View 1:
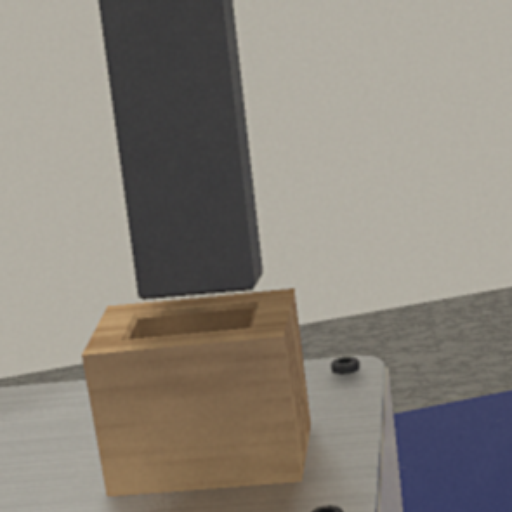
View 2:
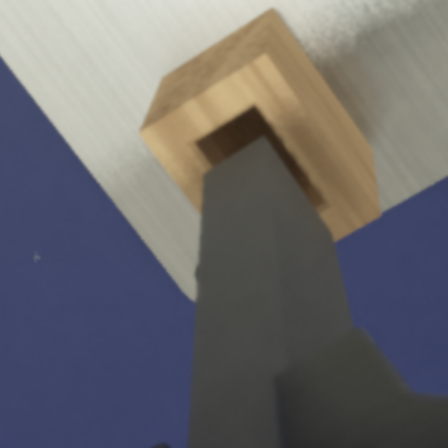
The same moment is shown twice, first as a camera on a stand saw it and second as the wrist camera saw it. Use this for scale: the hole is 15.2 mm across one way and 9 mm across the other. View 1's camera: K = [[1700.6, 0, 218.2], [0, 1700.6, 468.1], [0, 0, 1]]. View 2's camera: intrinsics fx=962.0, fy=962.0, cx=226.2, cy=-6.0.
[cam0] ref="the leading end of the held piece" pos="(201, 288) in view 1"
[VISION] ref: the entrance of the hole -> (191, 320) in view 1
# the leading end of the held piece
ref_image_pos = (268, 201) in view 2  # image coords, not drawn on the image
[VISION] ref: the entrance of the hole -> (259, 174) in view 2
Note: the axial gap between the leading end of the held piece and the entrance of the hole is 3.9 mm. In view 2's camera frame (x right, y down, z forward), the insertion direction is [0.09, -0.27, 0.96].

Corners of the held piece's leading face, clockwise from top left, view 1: (153, 287), (259, 278), (252, 290), (143, 300)
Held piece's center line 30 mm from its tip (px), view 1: (171, 42)
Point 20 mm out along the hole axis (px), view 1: (167, 164)
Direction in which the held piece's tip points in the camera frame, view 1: [0.12, 0.95, 0.30]
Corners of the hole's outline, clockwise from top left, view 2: (193, 144), (254, 106), (326, 204), (264, 240)
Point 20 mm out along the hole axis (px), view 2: (248, 264)
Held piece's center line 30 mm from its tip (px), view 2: (282, 350)
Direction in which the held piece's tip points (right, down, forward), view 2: [0.00, -0.22, 0.98]
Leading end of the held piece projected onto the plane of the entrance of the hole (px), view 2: (269, 186)
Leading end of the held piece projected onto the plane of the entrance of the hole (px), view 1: (206, 318)
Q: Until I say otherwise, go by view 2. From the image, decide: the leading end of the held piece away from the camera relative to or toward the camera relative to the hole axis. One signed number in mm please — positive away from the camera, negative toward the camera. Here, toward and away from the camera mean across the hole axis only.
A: 1.4
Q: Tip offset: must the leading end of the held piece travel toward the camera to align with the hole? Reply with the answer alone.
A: Yes
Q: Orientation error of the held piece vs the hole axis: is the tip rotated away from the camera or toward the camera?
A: Away
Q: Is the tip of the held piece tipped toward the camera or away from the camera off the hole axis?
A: Away
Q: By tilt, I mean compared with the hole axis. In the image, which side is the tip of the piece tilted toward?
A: Left
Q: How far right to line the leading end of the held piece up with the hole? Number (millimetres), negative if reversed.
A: -1.3
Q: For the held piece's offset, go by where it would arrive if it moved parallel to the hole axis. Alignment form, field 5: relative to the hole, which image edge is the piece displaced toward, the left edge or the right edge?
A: Right edge
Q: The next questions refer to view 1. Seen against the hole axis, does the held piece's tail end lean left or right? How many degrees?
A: Right, 1°
